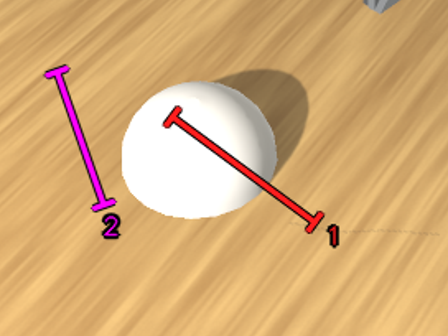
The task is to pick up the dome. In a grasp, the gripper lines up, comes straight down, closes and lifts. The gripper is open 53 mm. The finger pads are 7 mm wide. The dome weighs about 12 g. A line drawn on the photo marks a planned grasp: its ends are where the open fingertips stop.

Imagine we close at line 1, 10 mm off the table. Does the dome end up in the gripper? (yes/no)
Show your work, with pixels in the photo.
Open fingertips: (172, 117) and (314, 222)
Way in: a finger hits the dome at (166, 95).
Answer: no
